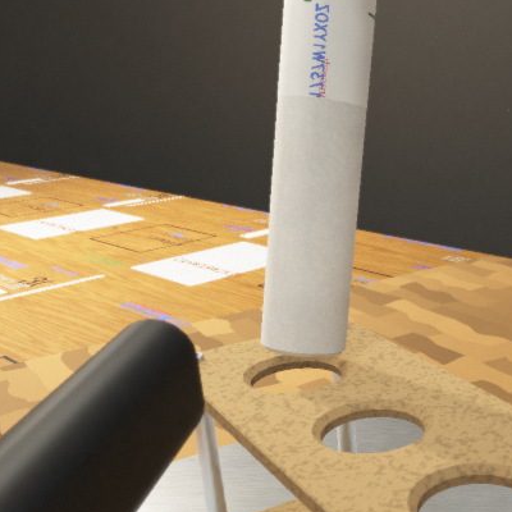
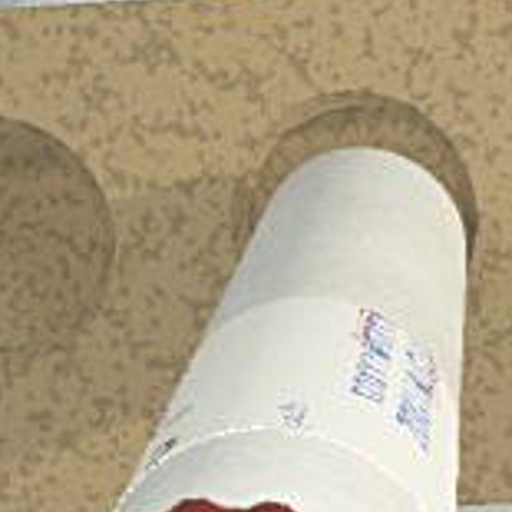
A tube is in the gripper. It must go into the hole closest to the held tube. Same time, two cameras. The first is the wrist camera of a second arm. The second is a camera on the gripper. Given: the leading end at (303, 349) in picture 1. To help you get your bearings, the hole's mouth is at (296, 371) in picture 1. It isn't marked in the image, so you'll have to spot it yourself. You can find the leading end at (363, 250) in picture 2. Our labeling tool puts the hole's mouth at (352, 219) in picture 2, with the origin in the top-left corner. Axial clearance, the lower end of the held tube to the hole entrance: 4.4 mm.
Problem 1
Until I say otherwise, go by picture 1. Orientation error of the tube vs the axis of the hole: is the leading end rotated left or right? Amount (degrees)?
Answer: left, 10 deg
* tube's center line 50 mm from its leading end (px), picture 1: (320, 128)
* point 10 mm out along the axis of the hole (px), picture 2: (335, 219)
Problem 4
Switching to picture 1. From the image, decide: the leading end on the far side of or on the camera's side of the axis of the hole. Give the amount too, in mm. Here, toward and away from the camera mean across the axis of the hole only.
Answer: far side, 2.5 mm
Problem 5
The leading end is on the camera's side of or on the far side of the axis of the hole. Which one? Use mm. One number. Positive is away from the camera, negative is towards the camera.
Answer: 2.5
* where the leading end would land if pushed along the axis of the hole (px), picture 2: (370, 250)
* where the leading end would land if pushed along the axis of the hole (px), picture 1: (305, 366)
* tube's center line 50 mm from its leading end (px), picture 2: (320, 414)
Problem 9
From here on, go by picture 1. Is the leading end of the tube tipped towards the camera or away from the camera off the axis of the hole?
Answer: towards
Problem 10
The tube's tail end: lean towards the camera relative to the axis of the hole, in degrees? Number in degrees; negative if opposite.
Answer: -9
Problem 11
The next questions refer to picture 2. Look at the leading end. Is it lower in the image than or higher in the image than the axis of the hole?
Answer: lower
